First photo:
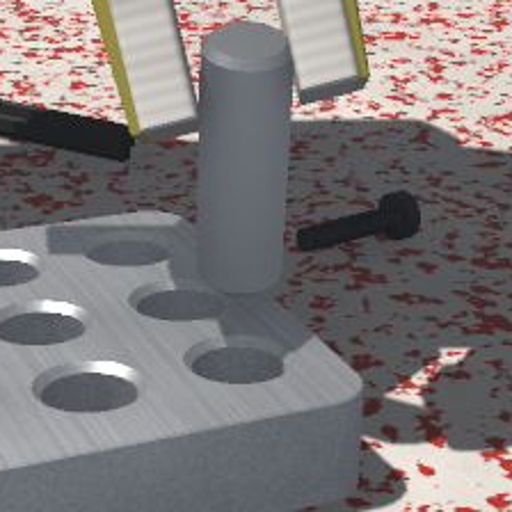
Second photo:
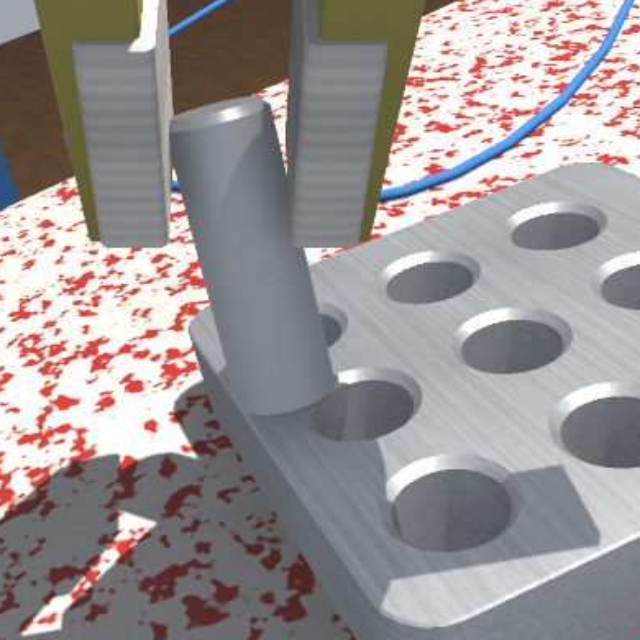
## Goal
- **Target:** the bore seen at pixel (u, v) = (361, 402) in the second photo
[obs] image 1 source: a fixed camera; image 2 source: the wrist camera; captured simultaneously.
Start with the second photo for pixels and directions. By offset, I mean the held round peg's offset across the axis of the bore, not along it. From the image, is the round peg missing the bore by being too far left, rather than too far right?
Yes
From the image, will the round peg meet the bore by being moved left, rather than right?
No
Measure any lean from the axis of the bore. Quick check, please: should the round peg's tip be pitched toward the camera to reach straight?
No
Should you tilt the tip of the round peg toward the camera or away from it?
away
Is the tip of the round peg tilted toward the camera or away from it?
toward
